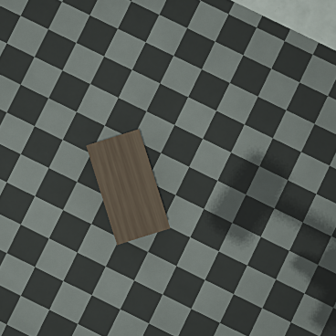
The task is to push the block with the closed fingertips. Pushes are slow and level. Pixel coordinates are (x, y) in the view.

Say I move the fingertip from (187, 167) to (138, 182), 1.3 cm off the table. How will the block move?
It slides along with almost no turn.
